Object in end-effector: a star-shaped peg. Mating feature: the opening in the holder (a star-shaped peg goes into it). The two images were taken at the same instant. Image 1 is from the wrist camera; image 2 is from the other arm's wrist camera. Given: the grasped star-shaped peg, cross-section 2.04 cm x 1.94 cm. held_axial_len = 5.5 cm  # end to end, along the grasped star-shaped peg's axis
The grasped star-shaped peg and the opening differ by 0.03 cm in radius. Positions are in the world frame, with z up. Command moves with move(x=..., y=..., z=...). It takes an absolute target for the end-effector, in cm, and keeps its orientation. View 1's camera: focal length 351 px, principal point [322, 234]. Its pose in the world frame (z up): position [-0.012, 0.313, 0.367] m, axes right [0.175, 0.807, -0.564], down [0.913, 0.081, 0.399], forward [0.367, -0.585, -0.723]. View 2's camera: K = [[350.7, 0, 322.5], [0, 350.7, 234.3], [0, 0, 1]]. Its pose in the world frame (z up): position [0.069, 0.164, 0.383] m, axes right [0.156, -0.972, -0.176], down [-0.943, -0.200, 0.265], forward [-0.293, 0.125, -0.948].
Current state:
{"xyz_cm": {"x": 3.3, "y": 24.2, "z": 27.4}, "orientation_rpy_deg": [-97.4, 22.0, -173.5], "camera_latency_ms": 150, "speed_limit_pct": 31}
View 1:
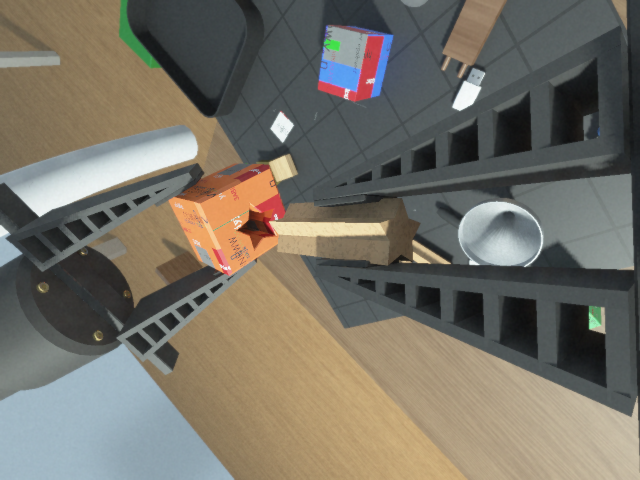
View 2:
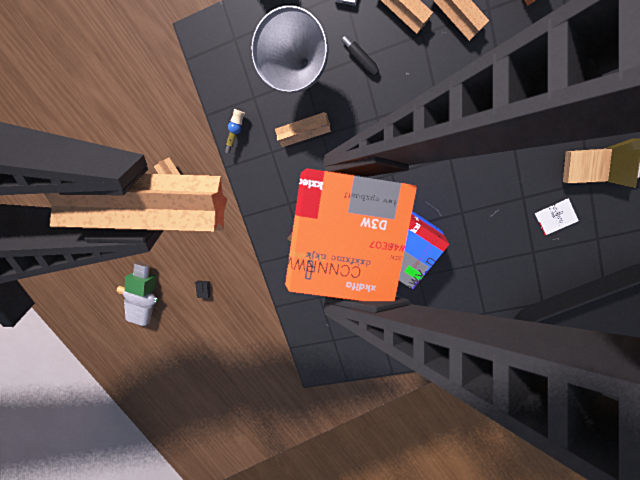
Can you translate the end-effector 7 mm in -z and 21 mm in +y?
move(x=3.3, y=26.3, z=26.7)
